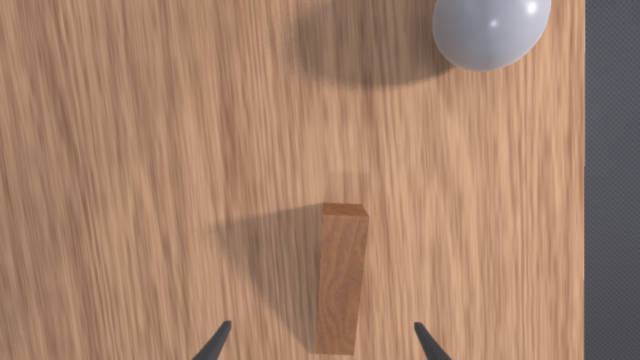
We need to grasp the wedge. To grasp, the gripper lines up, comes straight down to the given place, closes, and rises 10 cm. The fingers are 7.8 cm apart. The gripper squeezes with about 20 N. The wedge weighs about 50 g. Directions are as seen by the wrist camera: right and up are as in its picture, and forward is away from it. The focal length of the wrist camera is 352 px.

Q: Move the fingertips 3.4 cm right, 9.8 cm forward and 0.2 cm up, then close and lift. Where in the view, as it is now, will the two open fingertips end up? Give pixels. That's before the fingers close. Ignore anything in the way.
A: (314, 264) and (425, 265)

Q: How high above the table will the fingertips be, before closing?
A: 2.0 cm

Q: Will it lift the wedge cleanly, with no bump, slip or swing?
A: Yes

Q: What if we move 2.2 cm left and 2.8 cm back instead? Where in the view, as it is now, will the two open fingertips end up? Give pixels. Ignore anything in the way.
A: (148, 357) and (372, 359)

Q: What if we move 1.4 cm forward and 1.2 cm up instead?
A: (238, 287) and (406, 288)

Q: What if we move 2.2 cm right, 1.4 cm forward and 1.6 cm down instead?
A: (285, 346) and (453, 348)

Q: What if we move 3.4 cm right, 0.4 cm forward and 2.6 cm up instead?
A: (310, 260) and (489, 261)
